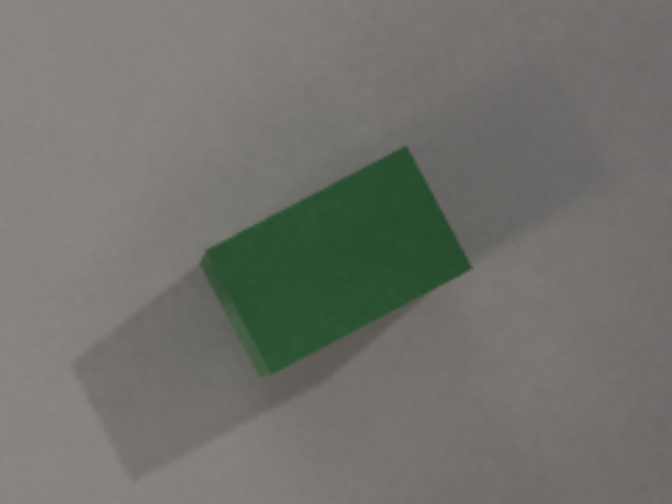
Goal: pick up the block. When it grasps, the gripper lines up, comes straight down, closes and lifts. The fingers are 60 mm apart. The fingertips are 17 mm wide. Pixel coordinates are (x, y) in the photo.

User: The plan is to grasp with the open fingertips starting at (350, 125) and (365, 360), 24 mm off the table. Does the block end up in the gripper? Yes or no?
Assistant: Yes
